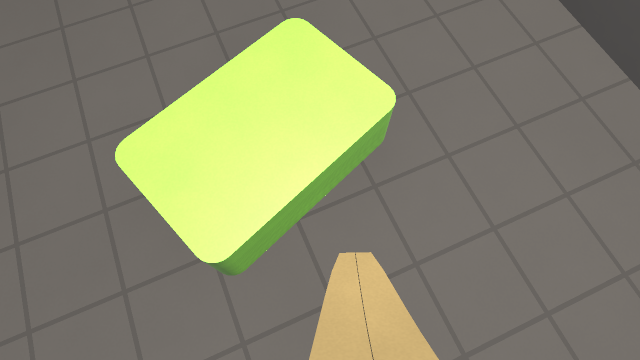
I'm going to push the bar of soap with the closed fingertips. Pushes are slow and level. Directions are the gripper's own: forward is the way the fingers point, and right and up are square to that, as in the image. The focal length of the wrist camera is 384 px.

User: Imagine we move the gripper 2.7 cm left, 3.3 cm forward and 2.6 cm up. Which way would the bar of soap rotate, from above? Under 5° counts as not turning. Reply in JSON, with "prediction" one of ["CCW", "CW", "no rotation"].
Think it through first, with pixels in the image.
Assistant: The push goes from (354, 264) to (272, 148).
In the image, it goes mostly up.
The center of mass is at (264, 141).
The push's line passes through the center of mass.
Pushing up, through the center of mass, slides it with almost no turn.
Answer: {"prediction": "no rotation"}

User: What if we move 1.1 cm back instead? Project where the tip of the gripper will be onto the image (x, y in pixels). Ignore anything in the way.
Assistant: (357, 290)

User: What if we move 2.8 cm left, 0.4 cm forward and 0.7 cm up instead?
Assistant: (265, 238)

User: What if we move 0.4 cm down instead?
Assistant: (354, 273)
